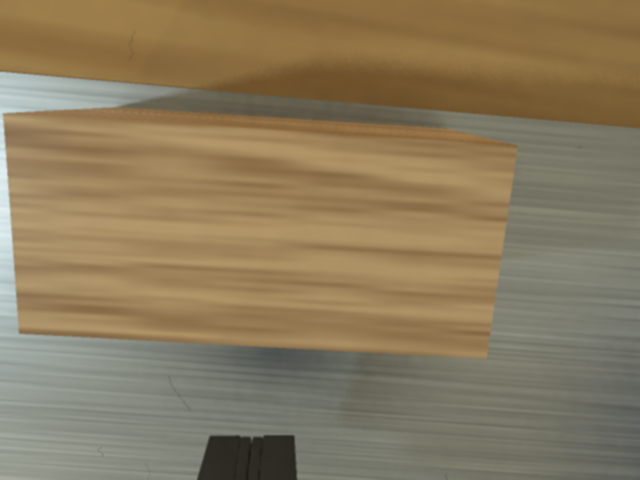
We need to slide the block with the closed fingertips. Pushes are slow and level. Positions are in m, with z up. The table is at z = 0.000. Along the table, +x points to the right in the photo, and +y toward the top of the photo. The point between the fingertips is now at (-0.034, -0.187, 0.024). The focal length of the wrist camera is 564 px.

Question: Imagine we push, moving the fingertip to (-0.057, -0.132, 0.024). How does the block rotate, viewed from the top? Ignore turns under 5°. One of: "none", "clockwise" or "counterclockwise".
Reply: clockwise

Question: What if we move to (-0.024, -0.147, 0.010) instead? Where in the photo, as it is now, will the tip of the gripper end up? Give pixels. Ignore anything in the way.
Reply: (316, 219)
